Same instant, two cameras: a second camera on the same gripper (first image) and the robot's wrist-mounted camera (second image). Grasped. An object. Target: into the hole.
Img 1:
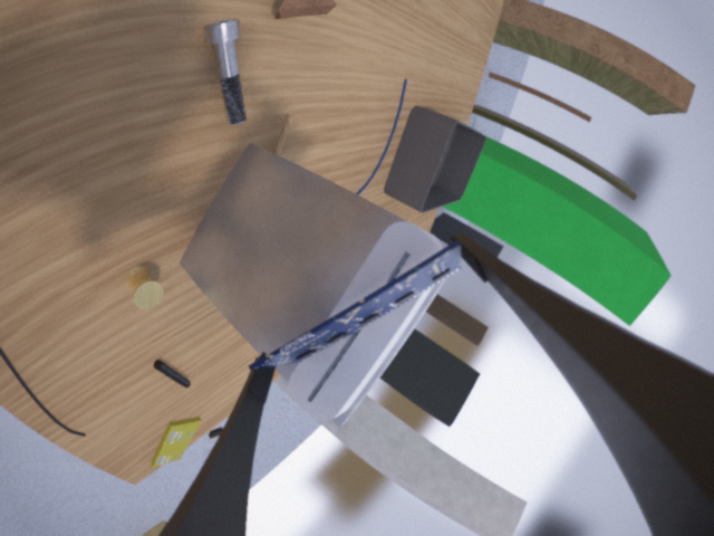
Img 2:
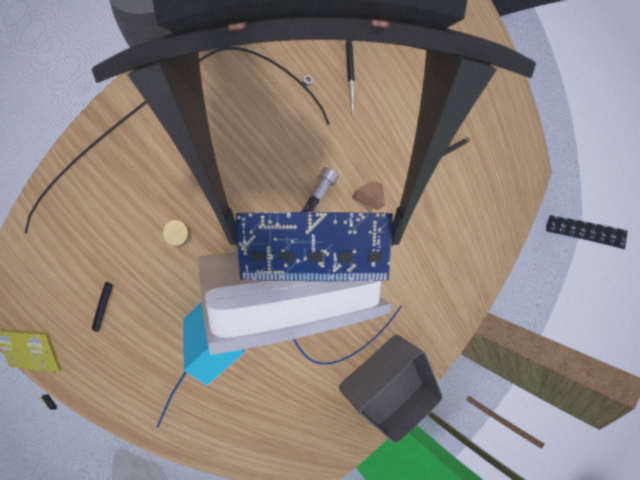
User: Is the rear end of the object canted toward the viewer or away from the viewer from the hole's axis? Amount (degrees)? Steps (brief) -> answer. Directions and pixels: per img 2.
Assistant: If it were straight, the object would be seen about 69° from end-on
It's seen about 70° from end-on
Its rear end leans 70 - 69 = 1° away from the viewer, so its leading end points toward the viewer
=> 1° away
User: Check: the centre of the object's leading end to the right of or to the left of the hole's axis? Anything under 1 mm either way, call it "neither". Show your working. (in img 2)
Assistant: Leading end at (314, 280), hole at (292, 287)
Gap along the axis ≈ 3.4 mm
Pushed straight in, it lands at (314, 287)
Its miss has a component of 21.5 px to the right
Scale that way ≈ 2.02 px/mm
Offset = 21.5 / 2.02 = 10.6 mm
=> right
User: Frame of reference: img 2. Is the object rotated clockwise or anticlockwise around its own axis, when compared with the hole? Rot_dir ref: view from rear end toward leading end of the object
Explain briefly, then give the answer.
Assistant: Across its leading end, its midline runs from (243, 279) to (385, 280)
Matched to the hole, that would run from (241, 291) to (372, 270)
So it's rolled about 26° clockwise
=> clockwise
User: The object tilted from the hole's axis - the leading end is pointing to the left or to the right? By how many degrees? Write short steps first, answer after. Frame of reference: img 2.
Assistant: Leading end at (314, 280)
30 mm back along its center line: (313, 219)
If it were straight, that would be at (314, 219)
The difference has a component of 0.2 px to the left
At about 2.15 px/mm, that's 0.2 / 2.15 = 0.1 mm
Its rear end leans asin(0.1 / 30) = 0° that way
=> 0°
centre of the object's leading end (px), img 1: (375, 318)
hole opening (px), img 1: (356, 332)
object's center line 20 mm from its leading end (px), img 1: (357, 316)
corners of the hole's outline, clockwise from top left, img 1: (404, 253), (409, 256), (311, 401), (307, 398)
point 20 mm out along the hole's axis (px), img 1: (335, 333)
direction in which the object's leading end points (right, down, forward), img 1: [0.34, 0.19, 0.92]
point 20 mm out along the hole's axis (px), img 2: (291, 248)
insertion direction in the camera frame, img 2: [-0.01, 0.98, 0.21]
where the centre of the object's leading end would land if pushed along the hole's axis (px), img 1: (378, 318)
